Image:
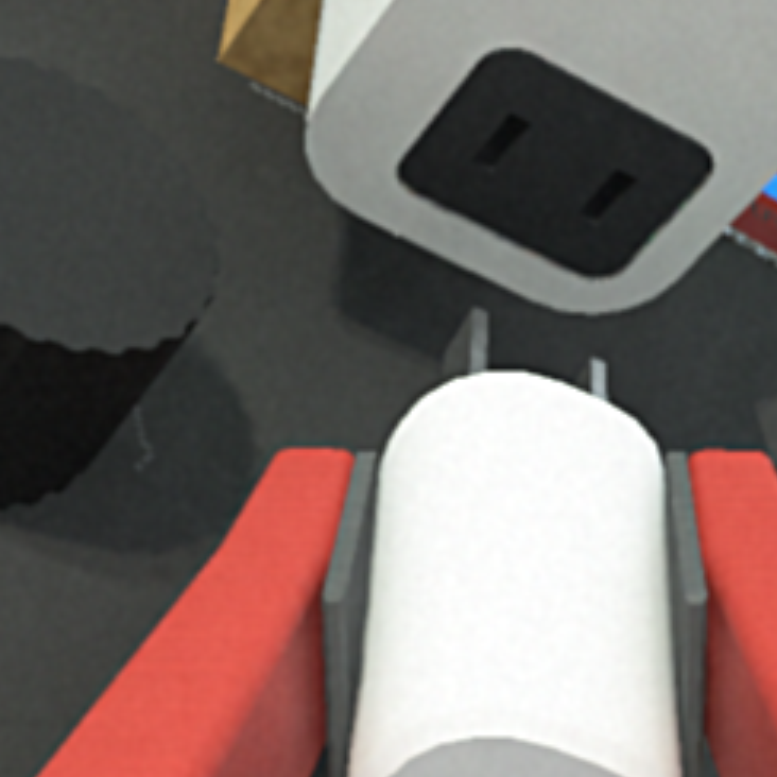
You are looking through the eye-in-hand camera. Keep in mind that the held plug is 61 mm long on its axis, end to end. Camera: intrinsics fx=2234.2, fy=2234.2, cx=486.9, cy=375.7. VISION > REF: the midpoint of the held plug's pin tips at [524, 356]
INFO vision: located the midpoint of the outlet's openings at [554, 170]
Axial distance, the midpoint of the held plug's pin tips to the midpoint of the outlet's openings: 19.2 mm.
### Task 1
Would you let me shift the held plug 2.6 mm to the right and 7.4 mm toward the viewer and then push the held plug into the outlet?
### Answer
Not yet. Swing the held plug's back end 8° away from the viewer, pivoting on its tip. Turn it 5° clockwise, as seen from its back end. Then make that move, and push it straight in.
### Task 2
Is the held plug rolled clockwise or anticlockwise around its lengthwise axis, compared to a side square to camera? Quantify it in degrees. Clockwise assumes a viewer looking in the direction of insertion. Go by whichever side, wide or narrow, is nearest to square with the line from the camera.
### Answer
27° clockwise
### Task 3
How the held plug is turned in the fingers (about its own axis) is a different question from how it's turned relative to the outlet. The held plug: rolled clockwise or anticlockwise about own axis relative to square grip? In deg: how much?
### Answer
28° clockwise
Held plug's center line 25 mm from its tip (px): [520, 526]
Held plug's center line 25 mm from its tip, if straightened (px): [520, 553]
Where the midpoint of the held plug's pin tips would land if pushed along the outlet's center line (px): [527, 226]
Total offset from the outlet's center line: 7.9 mm
